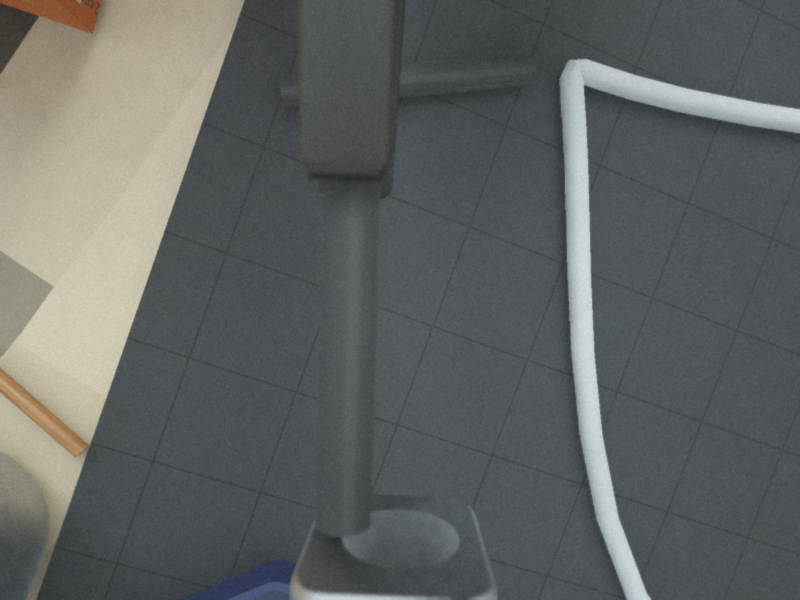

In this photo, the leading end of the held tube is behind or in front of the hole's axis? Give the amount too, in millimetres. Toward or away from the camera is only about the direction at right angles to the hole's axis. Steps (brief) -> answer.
Leading end at x=342, y=522, hole at x=400, y=535
Gap along the axis ≈ 2.4 mm
Pushed straight in, it lands at x=342, y=538
Its miss has a component of 3.2 px toward the viewer
Scale that way ≈ 3.35 px/mm
Offset = 3.2 / 3.35 = 1.0 mm
So: 1.0 mm in front

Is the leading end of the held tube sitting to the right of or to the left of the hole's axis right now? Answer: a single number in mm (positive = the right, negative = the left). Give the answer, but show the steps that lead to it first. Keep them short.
Leading end at x=342, y=522, hole at x=400, y=535
Gap along the axis ≈ 2.4 mm
Pushed straight in, it lands at x=342, y=538
Its miss has a component of 58.2 px to the left
Scale that way ≈ 6.59 px/mm
Offset = 58.2 / 6.59 = 8.8 mm
So: -8.8
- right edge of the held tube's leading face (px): x=370, y=523
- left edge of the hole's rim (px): x=342, y=535
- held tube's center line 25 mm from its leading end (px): x=347, y=357
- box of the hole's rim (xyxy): [341, 509, 459, 569]
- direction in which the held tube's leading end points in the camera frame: [-0.03, 1.00, 0.03]
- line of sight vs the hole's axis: 63°
